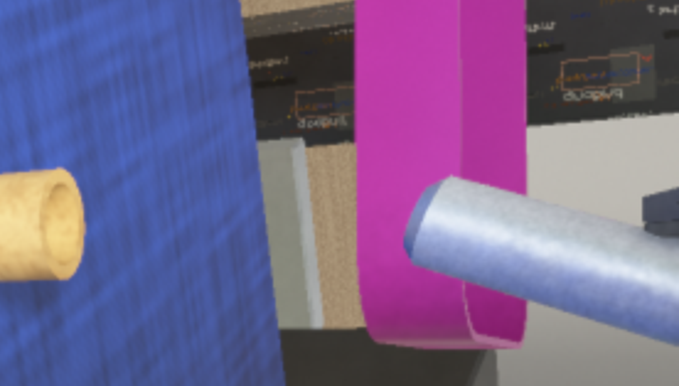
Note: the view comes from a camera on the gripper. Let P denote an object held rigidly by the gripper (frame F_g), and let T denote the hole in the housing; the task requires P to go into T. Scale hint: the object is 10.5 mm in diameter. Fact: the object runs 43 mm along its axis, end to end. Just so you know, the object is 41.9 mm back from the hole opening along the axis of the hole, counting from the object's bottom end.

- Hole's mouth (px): (62, 224)
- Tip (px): (417, 216)
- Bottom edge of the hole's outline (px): (64, 265)
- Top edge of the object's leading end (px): (430, 185)
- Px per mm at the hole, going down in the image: 7.4
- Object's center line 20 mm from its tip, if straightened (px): (640, 203)
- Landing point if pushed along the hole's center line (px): (57, 237)
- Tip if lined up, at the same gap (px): (420, 201)

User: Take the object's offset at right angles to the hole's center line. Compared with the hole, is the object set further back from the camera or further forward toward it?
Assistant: Further forward

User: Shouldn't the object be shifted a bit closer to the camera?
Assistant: No
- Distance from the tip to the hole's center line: 2.5 mm
